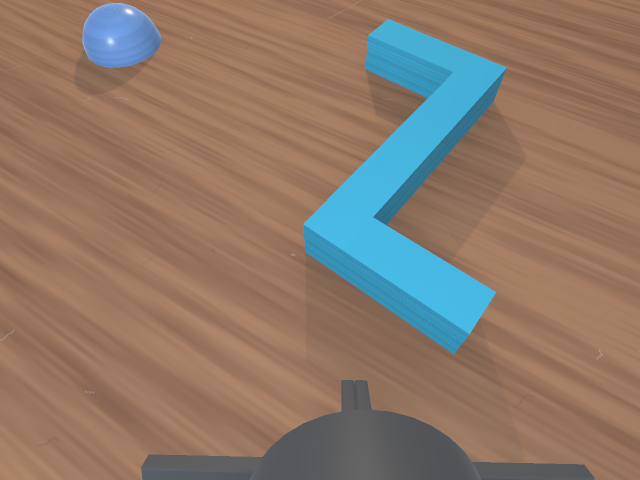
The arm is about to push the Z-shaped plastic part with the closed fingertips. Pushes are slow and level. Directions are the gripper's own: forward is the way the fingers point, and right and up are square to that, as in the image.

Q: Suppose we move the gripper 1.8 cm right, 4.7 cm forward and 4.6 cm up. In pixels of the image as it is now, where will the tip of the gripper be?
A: (388, 254)

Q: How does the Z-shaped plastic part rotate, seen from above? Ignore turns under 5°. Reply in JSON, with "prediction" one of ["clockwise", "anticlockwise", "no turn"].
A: {"prediction": "no turn"}

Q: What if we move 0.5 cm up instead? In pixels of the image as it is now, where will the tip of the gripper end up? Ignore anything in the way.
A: (354, 383)

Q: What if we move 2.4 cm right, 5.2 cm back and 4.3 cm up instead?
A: (459, 365)
